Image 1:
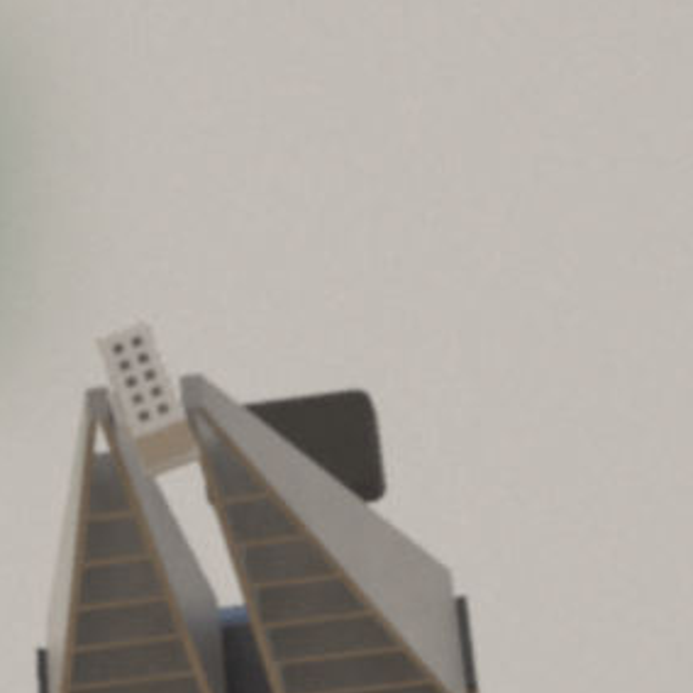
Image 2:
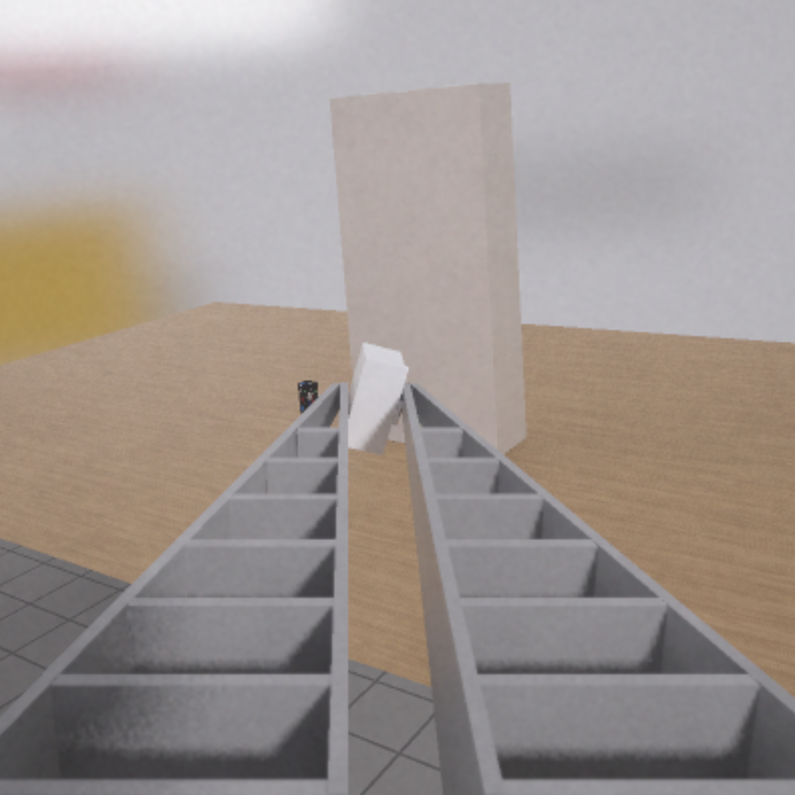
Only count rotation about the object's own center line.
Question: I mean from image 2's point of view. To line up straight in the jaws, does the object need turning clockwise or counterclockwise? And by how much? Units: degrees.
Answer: counterclockwise, 15°

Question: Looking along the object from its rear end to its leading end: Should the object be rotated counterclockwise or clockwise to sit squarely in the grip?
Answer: counterclockwise

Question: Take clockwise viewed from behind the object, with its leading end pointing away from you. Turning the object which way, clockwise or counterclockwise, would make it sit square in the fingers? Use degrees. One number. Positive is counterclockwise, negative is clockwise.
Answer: 15

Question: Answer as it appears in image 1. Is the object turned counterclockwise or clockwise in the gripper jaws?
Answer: counterclockwise
